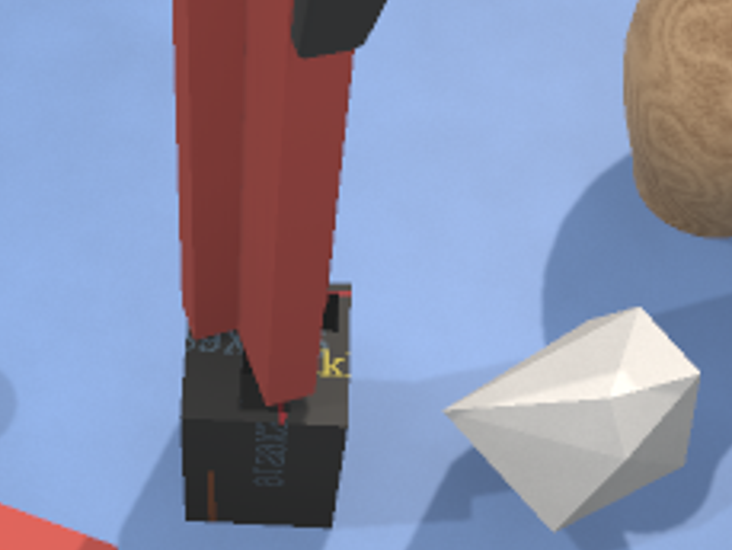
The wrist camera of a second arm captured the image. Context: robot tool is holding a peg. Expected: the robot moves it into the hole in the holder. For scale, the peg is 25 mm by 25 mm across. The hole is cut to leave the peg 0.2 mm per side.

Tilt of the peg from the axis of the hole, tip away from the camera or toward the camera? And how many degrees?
toward, 3 degrees
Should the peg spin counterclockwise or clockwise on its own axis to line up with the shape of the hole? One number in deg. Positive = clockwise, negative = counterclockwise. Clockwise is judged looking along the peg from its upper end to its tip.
20
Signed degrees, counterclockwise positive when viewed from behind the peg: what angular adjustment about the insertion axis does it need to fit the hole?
-20
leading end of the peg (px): x=268, y=346
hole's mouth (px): x=267, y=349
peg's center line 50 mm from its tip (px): x=278, y=167
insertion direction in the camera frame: [0.02, 0.46, 0.89]
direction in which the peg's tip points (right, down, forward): [0.01, 0.51, 0.86]
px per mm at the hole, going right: 5.5
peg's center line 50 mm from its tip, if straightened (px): x=276, y=181
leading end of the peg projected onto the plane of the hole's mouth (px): x=268, y=349
